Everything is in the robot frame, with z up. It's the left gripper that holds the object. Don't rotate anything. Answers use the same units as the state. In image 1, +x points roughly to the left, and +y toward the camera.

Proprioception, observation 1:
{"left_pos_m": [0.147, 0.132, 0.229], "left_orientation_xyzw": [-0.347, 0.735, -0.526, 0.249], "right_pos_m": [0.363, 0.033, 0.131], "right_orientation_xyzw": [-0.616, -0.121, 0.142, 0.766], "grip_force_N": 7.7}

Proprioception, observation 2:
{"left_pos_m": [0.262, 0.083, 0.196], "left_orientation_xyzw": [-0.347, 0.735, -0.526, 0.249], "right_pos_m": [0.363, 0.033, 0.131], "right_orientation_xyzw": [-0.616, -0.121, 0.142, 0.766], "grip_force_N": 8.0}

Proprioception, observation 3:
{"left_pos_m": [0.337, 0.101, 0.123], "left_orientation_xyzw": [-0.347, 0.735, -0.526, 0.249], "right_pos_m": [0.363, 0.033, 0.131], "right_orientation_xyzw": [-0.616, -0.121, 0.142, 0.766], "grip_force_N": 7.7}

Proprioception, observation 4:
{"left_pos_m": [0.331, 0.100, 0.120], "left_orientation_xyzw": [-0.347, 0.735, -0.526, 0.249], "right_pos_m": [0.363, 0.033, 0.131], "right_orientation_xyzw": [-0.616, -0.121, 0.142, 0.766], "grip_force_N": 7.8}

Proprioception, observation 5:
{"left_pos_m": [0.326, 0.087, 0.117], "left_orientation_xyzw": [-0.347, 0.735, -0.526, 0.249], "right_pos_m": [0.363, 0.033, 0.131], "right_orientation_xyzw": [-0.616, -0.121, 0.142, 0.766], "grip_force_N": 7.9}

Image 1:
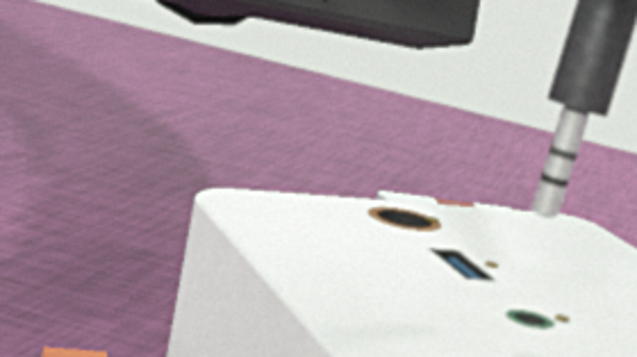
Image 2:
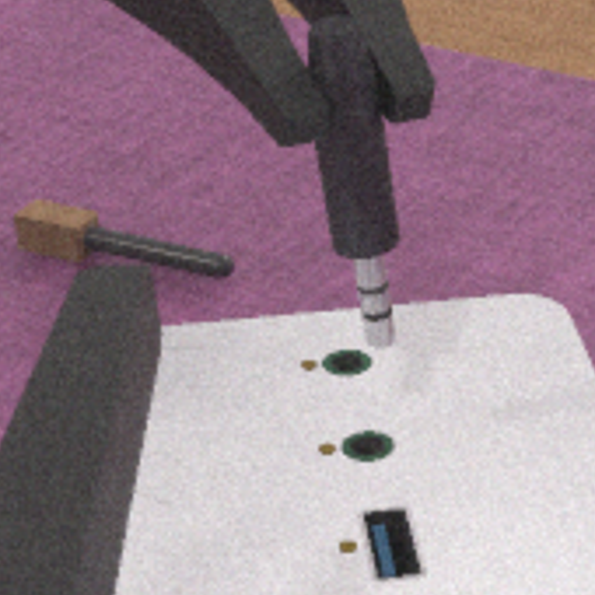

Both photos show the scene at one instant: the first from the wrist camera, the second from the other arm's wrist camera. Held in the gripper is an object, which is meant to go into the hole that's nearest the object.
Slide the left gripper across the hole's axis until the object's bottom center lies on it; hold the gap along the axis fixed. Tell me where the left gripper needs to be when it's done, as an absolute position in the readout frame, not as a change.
[0.325, 0.085, 0.117]

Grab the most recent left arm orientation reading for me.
[-0.347, 0.735, -0.526, 0.249]

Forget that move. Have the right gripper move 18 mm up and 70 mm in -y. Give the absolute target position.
[0.363, -0.037, 0.149]
